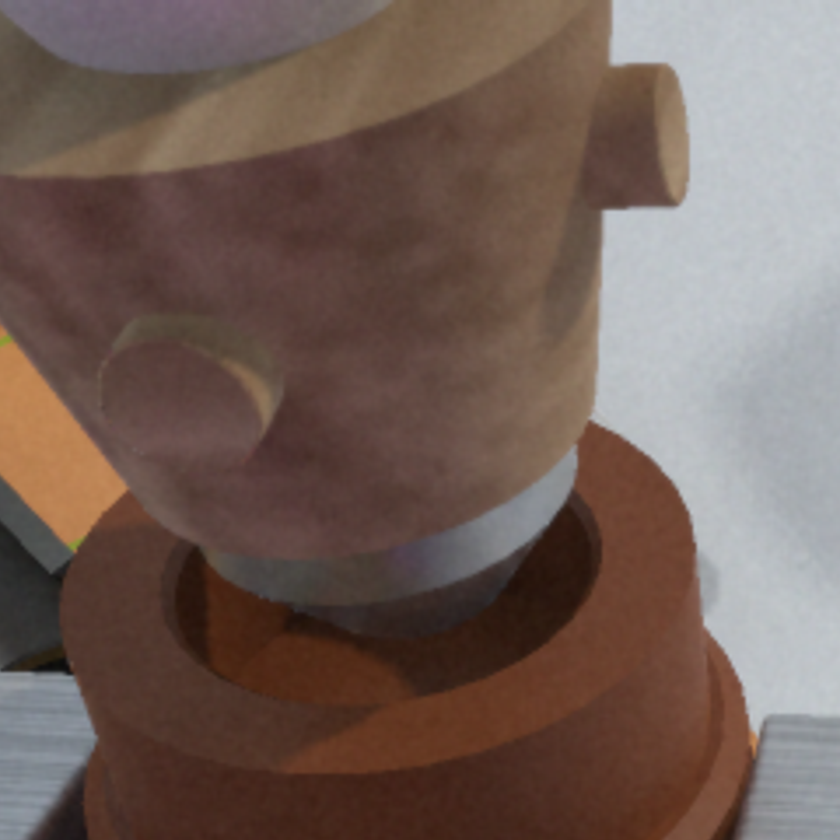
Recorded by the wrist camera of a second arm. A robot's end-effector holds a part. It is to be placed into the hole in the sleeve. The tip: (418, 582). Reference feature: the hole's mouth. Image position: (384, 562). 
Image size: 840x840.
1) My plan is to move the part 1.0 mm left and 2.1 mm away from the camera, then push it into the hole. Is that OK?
No. Swing the part's tail end 4.9° right, pivoting on its tip. Then make that move, and guide it straight in.
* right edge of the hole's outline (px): (587, 528)
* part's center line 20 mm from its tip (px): (248, 52)
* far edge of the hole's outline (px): (361, 449)
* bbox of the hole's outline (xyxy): [172, 445, 590, 697]
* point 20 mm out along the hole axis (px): (270, 40)
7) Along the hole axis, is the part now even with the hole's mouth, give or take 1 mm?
yes
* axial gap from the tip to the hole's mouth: 0.4 mm
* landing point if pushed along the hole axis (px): (420, 592)
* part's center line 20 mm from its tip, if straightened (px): (309, 52)
